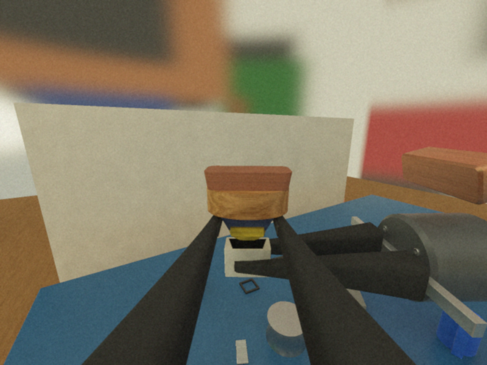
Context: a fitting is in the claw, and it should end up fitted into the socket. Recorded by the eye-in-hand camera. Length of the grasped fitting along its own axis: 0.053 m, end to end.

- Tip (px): (247, 237)
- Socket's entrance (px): (247, 243)
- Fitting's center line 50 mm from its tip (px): (247, 173)
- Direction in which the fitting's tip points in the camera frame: [0.00, 0.97, 0.26]
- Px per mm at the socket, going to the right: 1.2
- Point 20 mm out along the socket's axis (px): (247, 220)
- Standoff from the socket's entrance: 9.2 mm
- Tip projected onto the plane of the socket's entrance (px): (247, 248)
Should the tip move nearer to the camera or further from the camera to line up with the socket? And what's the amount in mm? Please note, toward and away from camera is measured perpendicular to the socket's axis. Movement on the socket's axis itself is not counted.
Further, 7.2 mm
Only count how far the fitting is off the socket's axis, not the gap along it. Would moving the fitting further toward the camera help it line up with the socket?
No
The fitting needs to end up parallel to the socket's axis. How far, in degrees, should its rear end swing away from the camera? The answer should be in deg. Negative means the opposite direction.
0
